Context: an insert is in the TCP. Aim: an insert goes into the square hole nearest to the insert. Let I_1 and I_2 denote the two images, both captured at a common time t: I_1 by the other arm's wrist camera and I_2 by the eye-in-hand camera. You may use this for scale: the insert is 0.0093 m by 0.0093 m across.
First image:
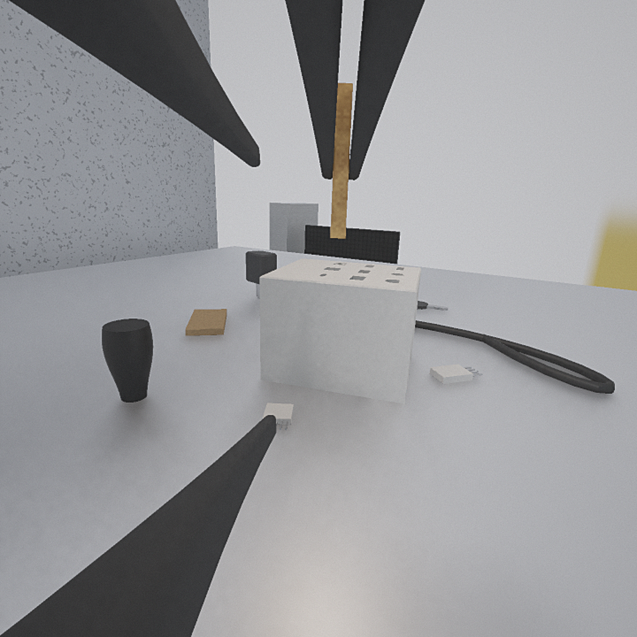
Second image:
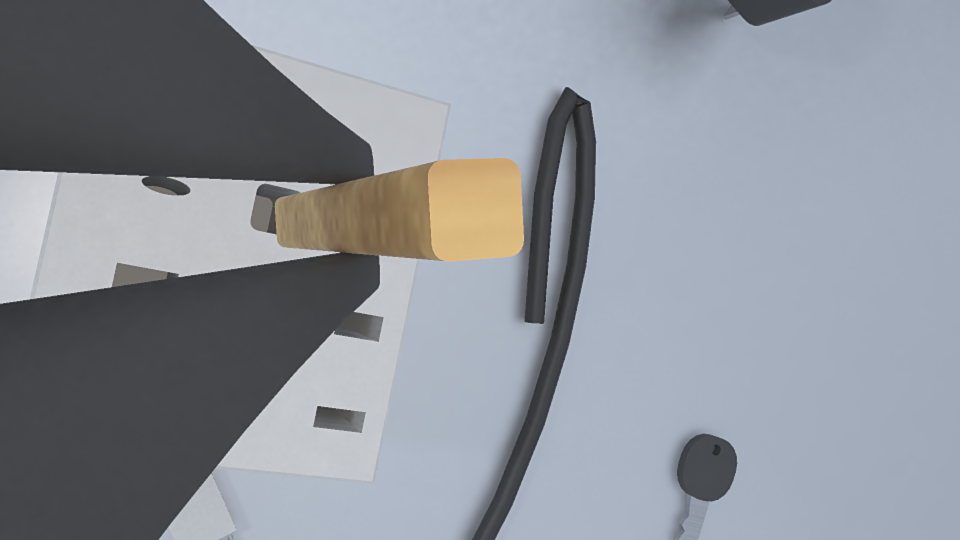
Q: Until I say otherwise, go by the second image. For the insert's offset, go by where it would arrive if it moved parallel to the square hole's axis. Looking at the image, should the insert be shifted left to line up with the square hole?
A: Yes
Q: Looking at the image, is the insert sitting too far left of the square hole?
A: No
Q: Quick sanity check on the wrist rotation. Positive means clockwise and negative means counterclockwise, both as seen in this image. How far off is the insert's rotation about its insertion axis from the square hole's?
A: -16°
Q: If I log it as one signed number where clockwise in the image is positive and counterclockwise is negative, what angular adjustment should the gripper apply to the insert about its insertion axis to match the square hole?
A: 16°
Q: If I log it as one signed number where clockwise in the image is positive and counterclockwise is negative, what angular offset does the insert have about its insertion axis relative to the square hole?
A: -16°
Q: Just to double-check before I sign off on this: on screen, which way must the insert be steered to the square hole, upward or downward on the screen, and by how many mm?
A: Upward, 2 mm
